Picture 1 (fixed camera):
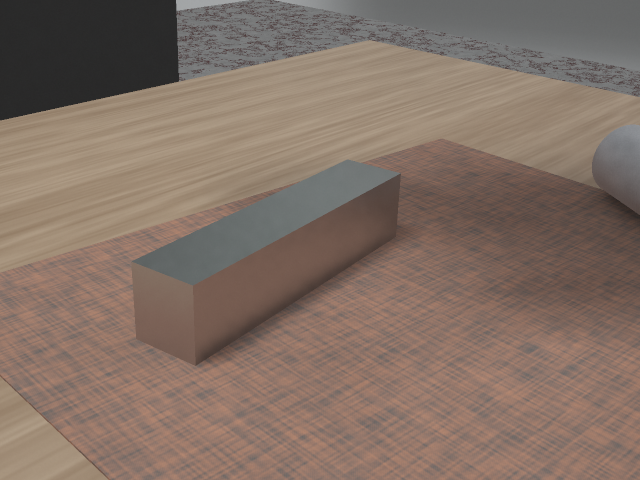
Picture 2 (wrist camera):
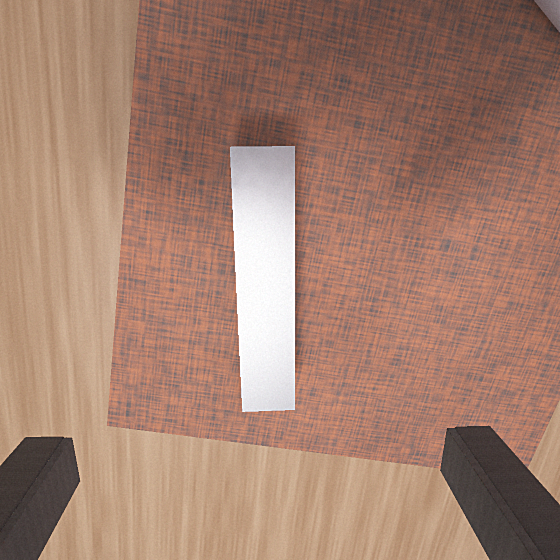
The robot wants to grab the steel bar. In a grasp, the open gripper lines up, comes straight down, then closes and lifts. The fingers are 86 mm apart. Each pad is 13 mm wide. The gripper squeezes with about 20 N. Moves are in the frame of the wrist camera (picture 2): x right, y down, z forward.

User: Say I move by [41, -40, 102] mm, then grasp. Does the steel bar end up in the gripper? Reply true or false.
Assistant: false

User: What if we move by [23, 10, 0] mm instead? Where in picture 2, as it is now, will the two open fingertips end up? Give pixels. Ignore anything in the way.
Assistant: [175, 501] and [537, 489]

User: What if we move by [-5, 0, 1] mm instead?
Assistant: [58, 457] and [422, 447]

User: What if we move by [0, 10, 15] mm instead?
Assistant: [104, 473] and [421, 464]
